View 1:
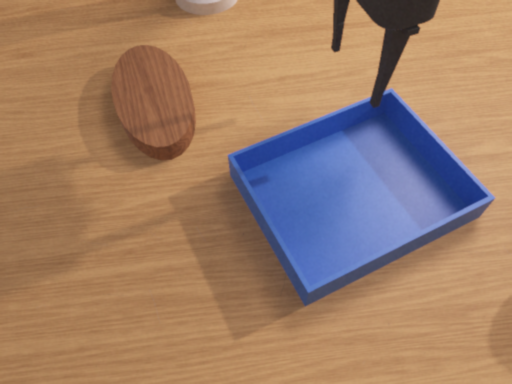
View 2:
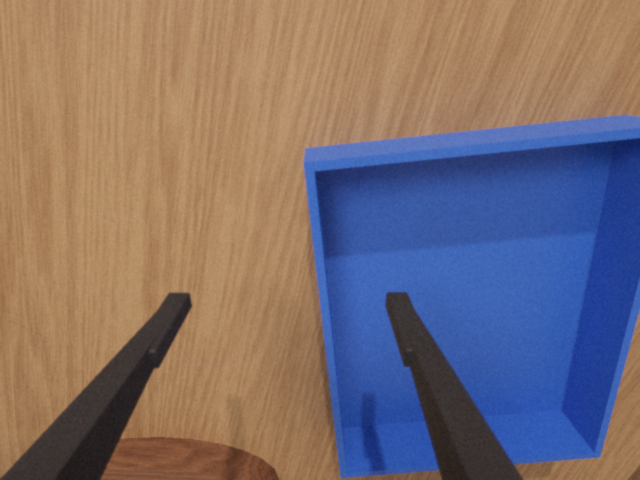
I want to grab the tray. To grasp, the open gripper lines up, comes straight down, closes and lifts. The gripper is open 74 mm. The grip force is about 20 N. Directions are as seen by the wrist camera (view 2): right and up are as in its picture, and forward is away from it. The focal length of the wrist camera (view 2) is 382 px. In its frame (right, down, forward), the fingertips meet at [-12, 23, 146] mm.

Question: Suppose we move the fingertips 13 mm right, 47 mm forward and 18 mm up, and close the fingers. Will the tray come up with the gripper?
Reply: Yes.

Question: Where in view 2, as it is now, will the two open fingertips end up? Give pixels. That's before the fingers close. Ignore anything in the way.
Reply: [249, 249] and [395, 249]
